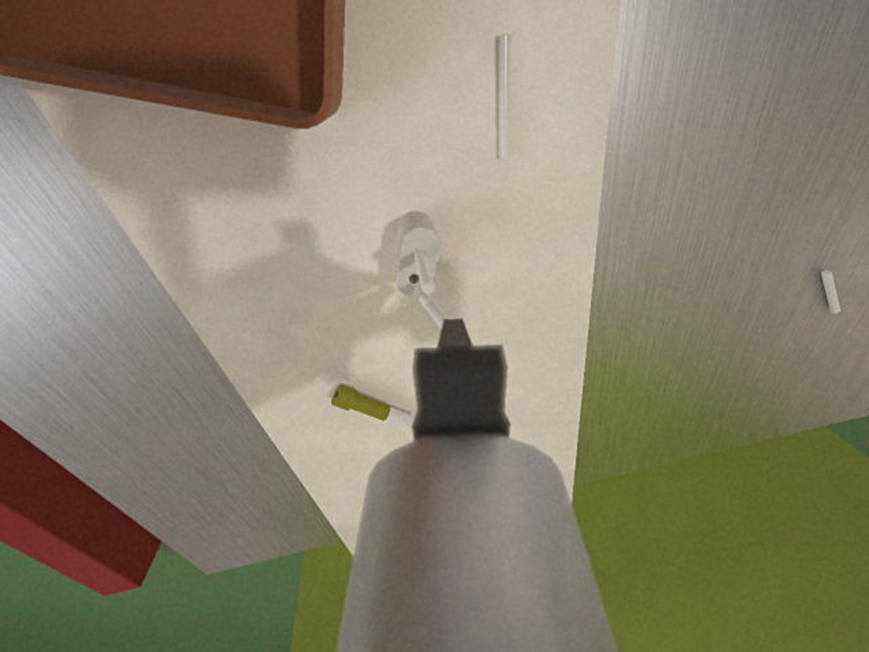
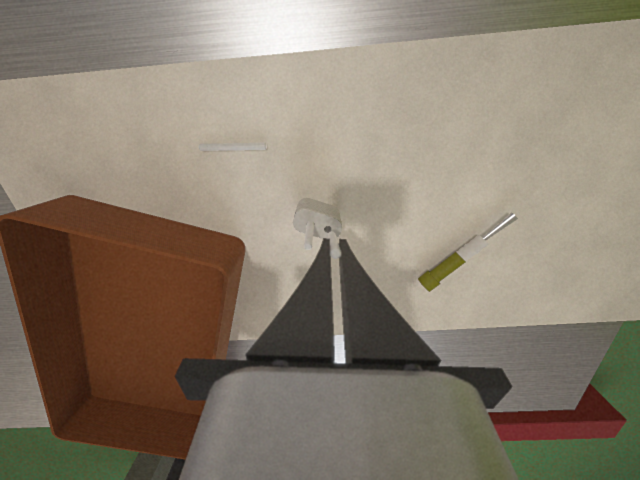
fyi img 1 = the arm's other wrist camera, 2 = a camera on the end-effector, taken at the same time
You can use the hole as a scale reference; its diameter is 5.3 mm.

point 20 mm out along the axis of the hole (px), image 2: [328, 241]
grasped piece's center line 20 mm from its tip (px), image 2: [333, 241]
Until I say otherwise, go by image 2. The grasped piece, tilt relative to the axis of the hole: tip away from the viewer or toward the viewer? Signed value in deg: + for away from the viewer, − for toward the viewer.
+13
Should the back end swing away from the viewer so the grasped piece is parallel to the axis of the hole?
yes
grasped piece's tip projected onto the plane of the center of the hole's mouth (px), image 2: [331, 225]
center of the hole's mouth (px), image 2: [327, 229]
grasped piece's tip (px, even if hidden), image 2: [331, 235]
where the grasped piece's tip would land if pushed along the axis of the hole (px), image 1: [420, 282]
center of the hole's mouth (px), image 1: [414, 278]
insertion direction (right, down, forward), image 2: [0.01, -0.43, 0.90]
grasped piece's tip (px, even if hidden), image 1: [424, 297]
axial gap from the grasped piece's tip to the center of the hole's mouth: 15.6 mm
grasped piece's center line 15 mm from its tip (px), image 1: [436, 313]
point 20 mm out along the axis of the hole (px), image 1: [418, 299]
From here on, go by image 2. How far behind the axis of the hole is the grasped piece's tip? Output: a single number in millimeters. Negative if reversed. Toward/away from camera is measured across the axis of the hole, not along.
-2.6
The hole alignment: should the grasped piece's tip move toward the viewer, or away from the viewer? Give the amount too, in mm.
2.6 mm away
